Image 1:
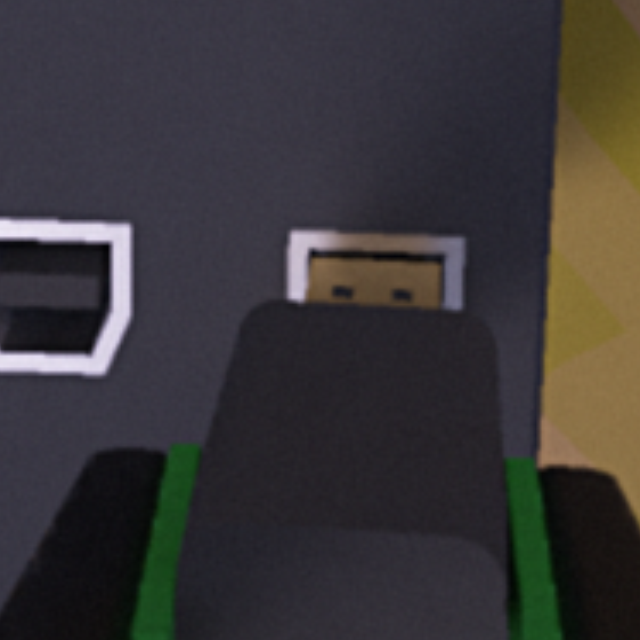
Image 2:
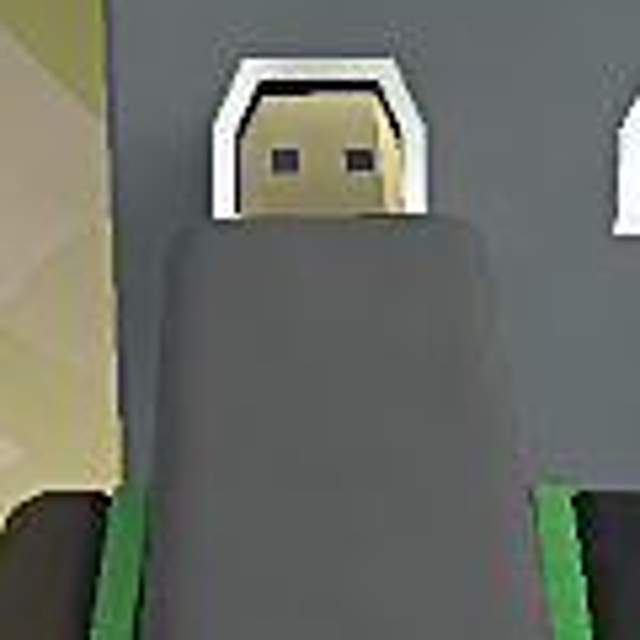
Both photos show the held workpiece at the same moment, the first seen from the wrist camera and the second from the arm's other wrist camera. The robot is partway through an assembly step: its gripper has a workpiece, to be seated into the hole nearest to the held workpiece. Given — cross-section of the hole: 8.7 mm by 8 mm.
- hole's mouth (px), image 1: (374, 309)
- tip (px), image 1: (374, 315)
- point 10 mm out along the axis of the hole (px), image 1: (373, 392)
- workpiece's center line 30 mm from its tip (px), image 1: (346, 569)
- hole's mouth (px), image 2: (318, 147)
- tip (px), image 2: (318, 152)
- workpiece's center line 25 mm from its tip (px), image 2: (338, 537)
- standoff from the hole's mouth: 1 mm
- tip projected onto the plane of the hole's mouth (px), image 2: (318, 145)
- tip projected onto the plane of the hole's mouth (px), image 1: (374, 311)
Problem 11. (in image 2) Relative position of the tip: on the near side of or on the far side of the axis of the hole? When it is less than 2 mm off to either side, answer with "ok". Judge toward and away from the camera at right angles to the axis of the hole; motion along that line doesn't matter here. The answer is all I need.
ok
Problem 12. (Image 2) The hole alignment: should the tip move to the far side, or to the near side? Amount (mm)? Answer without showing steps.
0 mm
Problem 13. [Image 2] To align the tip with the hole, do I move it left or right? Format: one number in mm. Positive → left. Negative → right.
0
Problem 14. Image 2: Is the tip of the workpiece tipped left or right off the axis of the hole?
left
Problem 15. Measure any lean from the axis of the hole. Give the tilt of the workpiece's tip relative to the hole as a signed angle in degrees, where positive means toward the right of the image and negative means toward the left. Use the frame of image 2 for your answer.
-2°
